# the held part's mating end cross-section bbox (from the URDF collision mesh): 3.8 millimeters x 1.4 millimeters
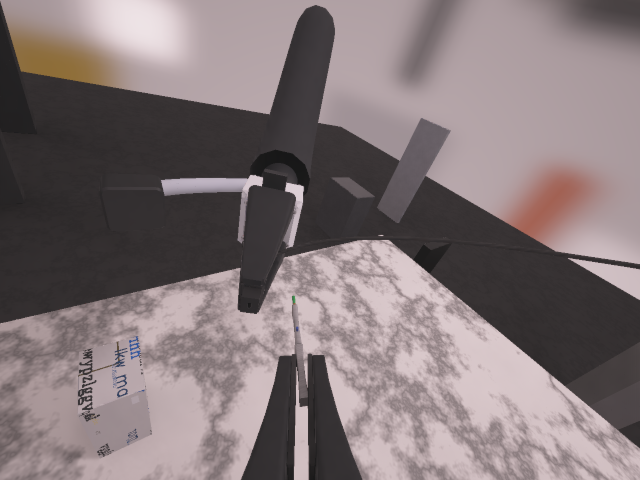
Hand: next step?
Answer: Swing the held part's tail end 8 deg left and 4 deg toward the camera, pivoting on its tip. Turn it 12 deg clockwise, as seen from its tail end. Shift the held part 21.8 mm left and 21.1 mm away from the camera. Then push it straight in.

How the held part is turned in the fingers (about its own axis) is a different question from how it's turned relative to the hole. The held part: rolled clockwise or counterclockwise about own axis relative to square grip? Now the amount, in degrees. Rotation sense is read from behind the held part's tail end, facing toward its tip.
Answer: Can't tell exactly from this view: probably between 13 deg clockwise and 36 deg counterclockwise. A closer look or another angle would help.

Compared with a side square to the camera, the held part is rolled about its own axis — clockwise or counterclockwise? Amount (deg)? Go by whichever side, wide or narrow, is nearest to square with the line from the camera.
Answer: Unclear from this view: somewhere between 38 deg clockwise and 11 deg counterclockwise. A closer look or another angle would help.

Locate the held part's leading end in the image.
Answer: (293, 297)

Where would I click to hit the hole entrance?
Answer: (249, 305)

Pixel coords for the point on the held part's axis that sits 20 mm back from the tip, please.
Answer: (297, 334)

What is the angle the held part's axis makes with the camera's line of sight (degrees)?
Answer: 51

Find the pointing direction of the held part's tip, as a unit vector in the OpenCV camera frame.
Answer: [-0.16, -0.62, 0.77]

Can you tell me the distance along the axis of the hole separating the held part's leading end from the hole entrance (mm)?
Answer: 10.8

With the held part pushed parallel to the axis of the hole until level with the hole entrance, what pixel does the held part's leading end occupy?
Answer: (294, 282)

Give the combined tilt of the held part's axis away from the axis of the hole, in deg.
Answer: 9
